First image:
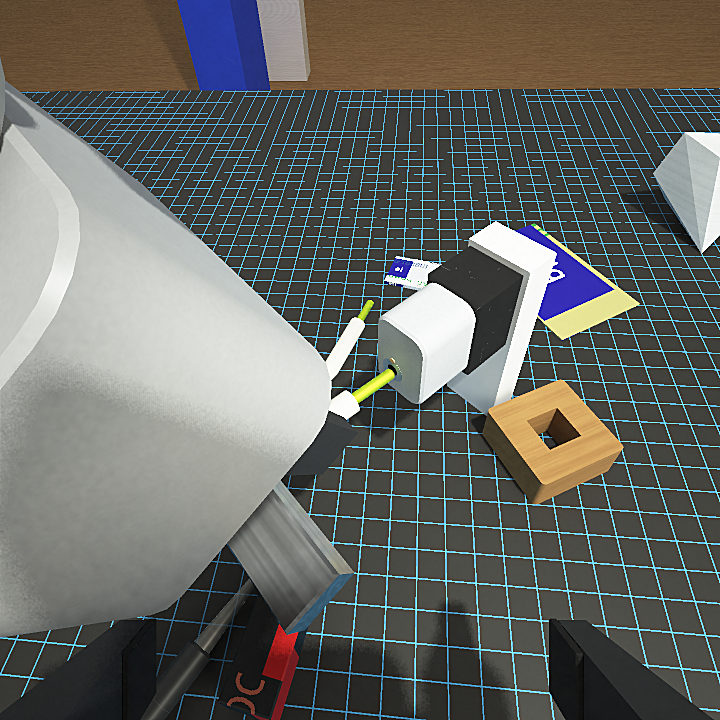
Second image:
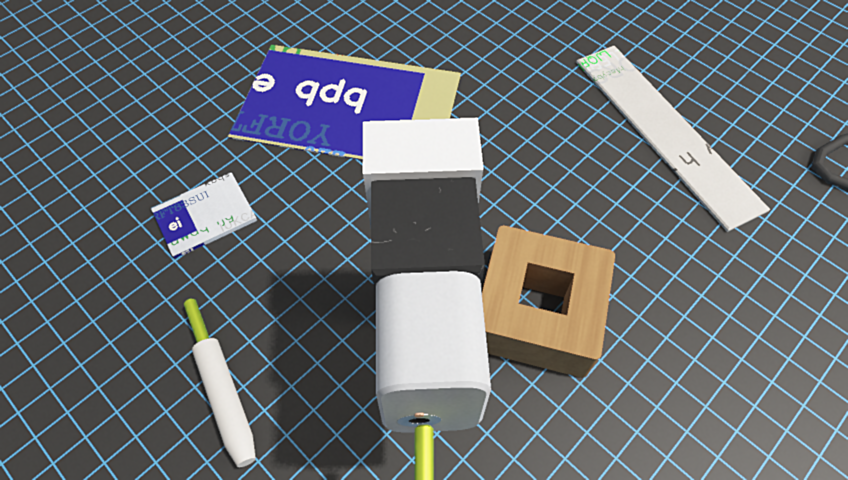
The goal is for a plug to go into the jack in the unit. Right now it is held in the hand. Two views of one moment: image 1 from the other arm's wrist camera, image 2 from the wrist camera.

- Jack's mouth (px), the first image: (392, 369)
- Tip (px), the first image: (391, 372)
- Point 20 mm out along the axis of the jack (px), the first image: (349, 401)
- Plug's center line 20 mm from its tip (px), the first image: (346, 404)
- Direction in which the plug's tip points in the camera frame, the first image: [0.78, -0.51, 0.37]
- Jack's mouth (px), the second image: (419, 420)
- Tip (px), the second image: (424, 425)
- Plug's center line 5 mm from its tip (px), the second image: (424, 450)
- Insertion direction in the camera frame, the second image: [-0.04, -0.86, 0.51]
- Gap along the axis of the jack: 1.2 mm
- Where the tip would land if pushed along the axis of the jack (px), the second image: (423, 420)
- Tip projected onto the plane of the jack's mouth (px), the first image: (394, 370)
